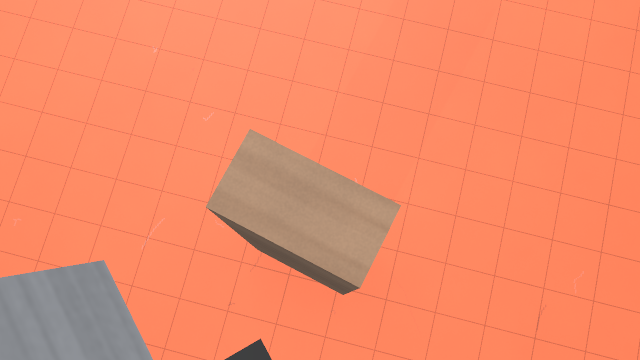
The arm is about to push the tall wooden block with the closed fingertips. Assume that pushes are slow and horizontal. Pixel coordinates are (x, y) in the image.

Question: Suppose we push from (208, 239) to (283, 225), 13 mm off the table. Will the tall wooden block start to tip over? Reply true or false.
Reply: false
